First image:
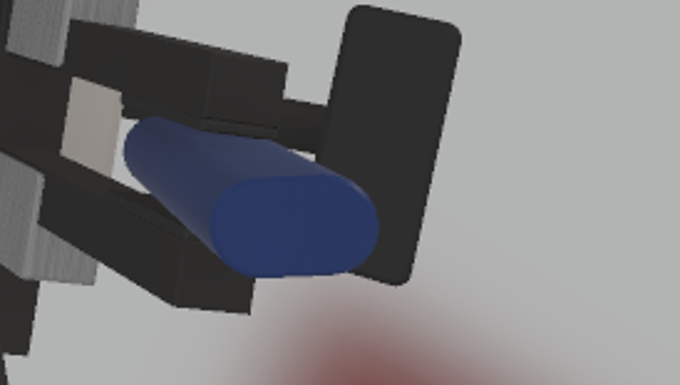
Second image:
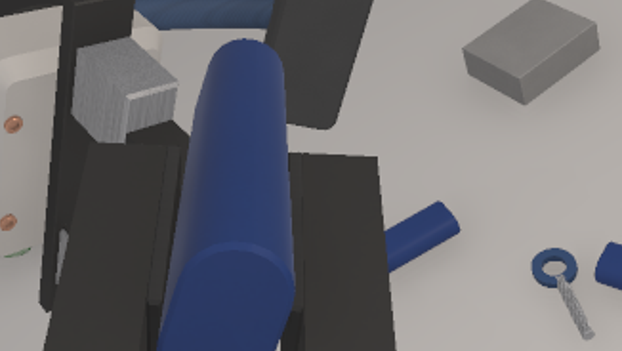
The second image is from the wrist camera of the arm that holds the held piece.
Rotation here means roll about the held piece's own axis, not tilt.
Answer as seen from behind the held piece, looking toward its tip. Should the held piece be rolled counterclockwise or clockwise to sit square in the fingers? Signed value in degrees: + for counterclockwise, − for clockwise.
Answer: 13

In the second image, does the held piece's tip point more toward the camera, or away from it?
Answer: Away
